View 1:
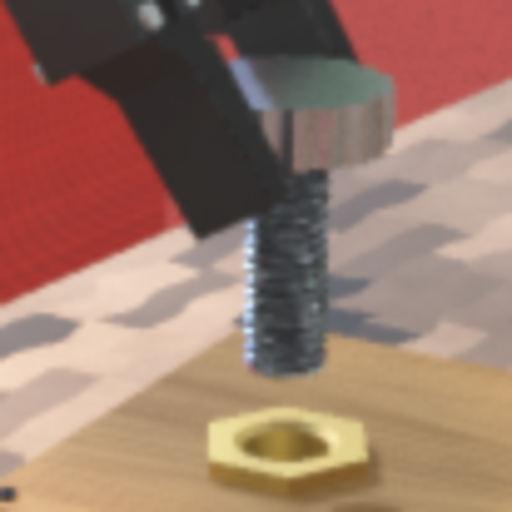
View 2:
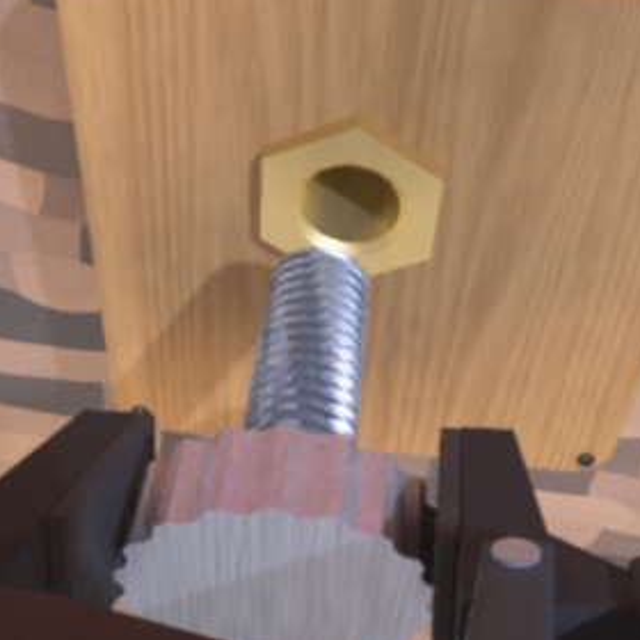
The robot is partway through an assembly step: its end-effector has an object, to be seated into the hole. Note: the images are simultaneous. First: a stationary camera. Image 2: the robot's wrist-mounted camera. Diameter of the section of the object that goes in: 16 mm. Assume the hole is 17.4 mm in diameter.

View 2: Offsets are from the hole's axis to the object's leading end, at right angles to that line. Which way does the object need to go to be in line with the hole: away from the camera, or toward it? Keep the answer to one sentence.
It needs to go toward the camera.
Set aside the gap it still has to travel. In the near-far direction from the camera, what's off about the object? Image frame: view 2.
It's too far from the camera.
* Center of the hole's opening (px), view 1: (286, 440)
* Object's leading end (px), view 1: (285, 366)
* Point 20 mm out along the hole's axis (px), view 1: (287, 343)
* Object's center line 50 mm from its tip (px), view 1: (289, 110)
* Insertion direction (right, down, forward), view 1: [-0.02, 0.93, 0.37]
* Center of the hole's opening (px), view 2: (349, 211)
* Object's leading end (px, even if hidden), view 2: (320, 281)
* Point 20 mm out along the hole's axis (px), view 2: (337, 292)
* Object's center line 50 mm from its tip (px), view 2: (282, 559)
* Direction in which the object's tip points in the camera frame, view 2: [0.01, -0.70, 0.71]
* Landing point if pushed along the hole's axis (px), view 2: (331, 214)
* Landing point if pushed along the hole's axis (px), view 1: (284, 447)
